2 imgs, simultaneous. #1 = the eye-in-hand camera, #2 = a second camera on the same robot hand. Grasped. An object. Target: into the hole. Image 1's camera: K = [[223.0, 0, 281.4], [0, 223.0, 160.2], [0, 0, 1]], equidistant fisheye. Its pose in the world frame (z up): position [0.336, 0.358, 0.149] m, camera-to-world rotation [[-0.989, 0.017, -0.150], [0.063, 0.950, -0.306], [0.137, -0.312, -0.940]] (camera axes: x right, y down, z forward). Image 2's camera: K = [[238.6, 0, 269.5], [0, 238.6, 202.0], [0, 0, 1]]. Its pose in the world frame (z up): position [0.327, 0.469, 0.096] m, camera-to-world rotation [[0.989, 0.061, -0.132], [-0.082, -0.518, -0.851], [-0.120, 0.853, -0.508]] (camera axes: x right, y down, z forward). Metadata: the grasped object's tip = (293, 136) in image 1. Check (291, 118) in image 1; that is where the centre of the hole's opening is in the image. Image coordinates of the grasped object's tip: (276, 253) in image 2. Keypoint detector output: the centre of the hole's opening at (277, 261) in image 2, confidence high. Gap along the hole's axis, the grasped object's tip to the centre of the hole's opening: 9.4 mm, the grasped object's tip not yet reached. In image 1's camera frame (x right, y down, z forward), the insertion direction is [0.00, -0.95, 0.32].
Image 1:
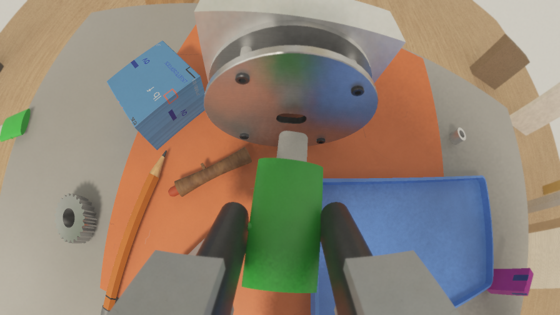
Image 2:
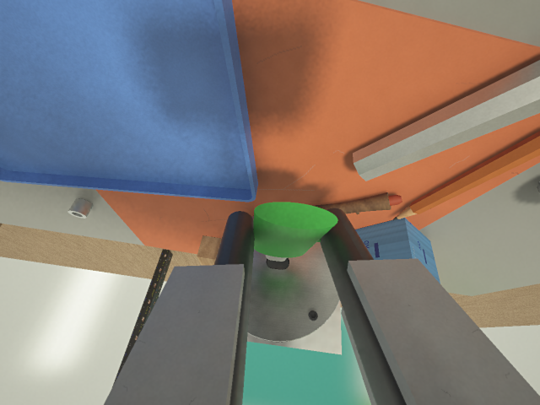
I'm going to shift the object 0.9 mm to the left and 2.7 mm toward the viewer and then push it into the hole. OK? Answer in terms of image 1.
Not yet. Tilt the object's rear end 5° to the right and 8° away from the viewer, pivoting on its tip. Then make that move, and guide it straight in.
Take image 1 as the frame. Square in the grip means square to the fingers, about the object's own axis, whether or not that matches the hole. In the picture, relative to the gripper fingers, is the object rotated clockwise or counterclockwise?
It's rotated clockwise.
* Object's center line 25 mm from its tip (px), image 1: (289, 179)
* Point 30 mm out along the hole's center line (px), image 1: (292, 172)
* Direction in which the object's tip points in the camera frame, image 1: [0.09, -0.89, 0.44]
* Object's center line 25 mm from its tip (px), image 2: (280, 245)
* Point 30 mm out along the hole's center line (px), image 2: (278, 247)
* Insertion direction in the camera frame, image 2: [0.02, 0.51, 0.86]
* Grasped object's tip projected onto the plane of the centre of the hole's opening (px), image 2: (276, 258)
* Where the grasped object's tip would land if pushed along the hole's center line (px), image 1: (293, 121)
